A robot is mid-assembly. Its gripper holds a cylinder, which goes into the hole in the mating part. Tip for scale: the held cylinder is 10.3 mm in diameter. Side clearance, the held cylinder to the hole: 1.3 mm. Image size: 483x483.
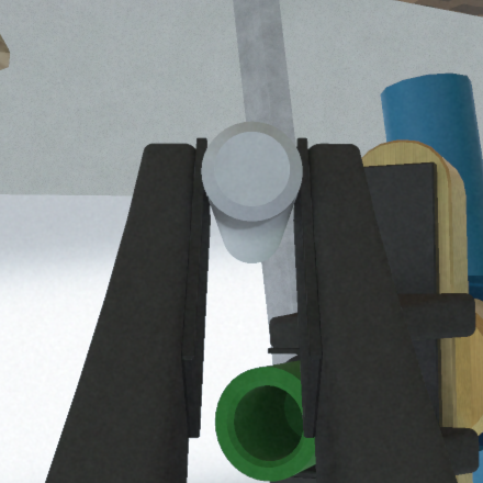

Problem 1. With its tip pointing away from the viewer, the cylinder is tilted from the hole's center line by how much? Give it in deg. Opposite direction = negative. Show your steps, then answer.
Tip at (252, 234)
50 mm back along its center line: (252, 192)
If it were straight, that would be at (97, 201)
The difference has a component of 140.8 px toward the viewer
At about 7.48 px/mm, that's 140.8 / 7.48 = 18.8 mm
Its tail end leans asin(18.8 / 50) = 22° that way, so its tip points away from the viewer
So: 22
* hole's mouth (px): (266, 423)
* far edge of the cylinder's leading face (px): (230, 235)
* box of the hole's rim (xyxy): [232, 386, 301, 461]
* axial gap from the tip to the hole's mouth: 2.4 mm
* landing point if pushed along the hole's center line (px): (257, 235)
